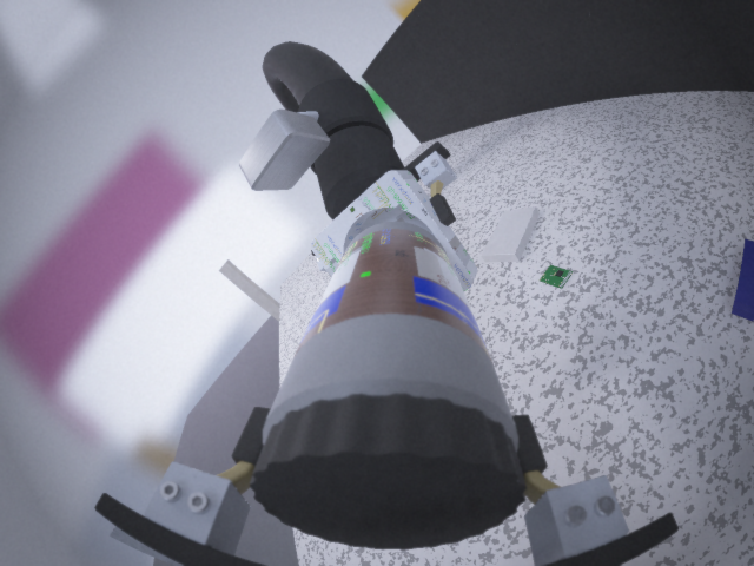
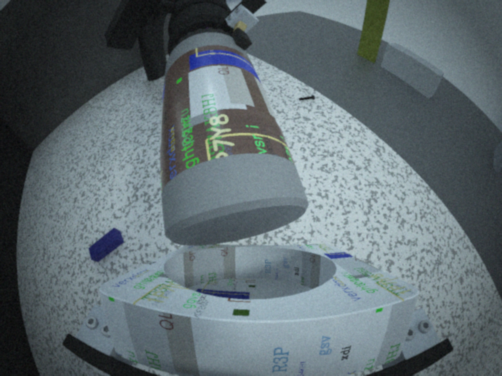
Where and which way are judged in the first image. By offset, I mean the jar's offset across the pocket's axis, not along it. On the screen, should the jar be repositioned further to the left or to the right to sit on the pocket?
It should be repositioned further to the left.
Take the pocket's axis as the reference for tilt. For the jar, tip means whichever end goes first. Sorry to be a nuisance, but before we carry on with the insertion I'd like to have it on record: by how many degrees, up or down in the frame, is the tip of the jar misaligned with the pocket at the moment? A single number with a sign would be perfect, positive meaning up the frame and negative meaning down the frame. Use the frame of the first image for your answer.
+3°
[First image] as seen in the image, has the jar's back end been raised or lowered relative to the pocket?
it's been lowered.
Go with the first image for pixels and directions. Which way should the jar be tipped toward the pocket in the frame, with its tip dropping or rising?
dropping
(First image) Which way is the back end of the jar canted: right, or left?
It's canted right.
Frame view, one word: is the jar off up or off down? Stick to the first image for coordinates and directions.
down
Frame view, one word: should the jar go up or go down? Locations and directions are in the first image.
up
